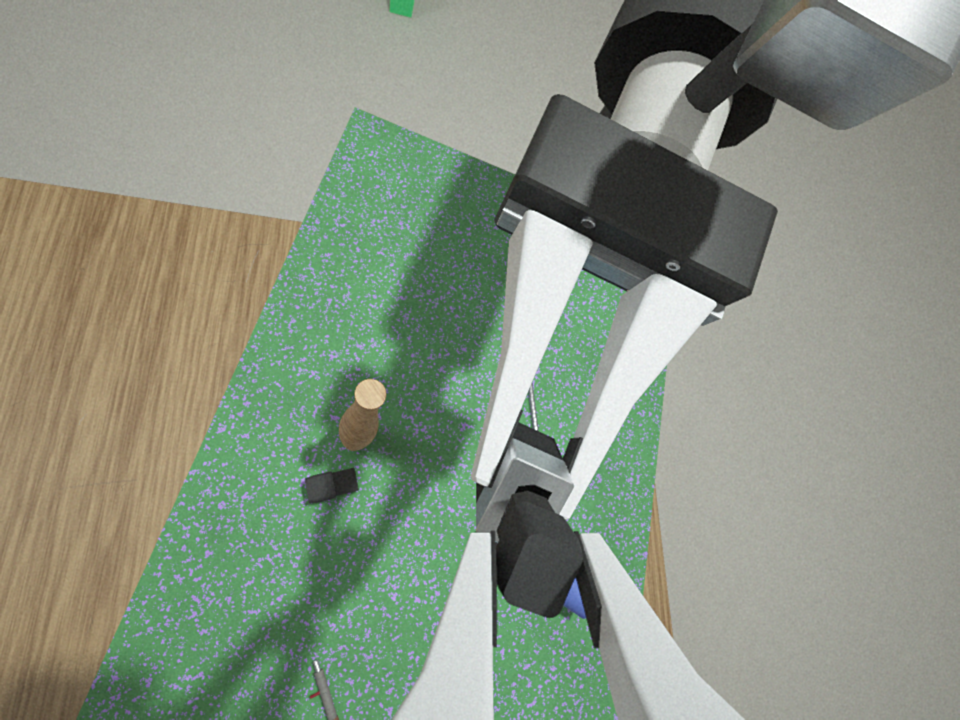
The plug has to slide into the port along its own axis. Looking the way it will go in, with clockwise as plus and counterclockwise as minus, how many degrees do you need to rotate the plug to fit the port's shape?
+2°
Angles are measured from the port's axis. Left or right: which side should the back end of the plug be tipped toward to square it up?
Left
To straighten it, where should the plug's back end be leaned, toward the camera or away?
It should be leaned away from the camera.
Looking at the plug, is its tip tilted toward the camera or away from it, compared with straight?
away
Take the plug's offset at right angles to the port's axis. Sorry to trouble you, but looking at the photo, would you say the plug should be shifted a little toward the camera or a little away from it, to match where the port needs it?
away
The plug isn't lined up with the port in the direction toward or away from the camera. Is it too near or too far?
Too near
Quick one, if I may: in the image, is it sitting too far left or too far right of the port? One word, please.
left
